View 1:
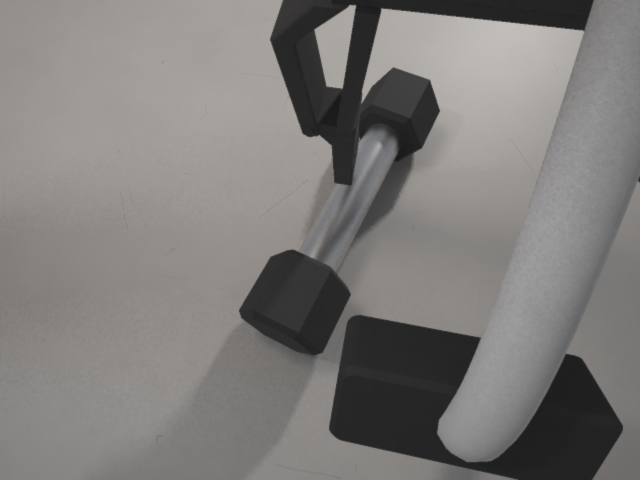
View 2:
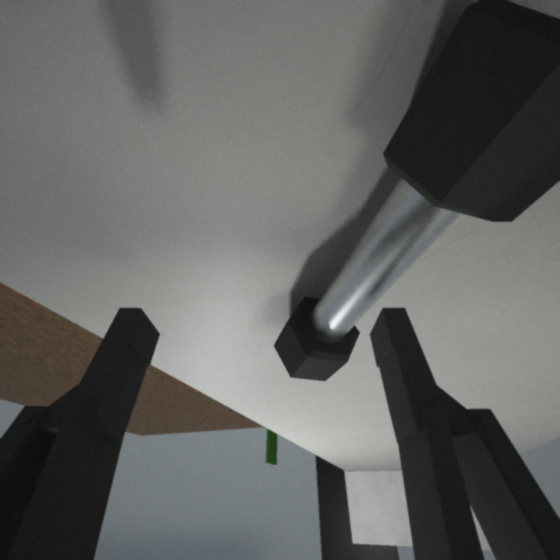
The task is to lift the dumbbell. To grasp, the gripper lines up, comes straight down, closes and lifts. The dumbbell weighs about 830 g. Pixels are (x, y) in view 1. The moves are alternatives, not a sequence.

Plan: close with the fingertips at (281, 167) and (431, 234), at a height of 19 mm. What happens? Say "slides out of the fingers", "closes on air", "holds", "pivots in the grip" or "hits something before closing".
holds

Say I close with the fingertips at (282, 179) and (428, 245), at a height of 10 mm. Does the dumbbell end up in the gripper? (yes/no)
yes

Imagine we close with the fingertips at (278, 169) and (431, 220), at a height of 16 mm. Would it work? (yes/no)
yes
